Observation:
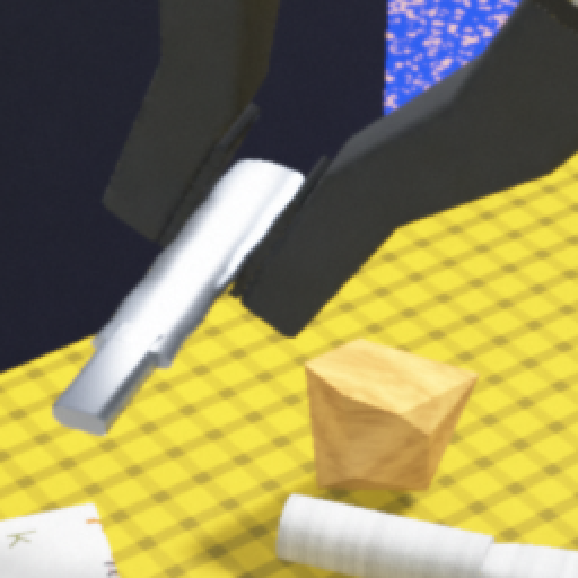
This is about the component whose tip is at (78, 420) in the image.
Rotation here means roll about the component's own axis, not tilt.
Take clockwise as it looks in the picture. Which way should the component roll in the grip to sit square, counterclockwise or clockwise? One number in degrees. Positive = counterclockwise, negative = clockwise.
-32
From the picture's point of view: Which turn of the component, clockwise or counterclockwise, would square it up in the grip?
clockwise
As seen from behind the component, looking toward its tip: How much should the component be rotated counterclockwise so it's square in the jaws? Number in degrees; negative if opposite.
32
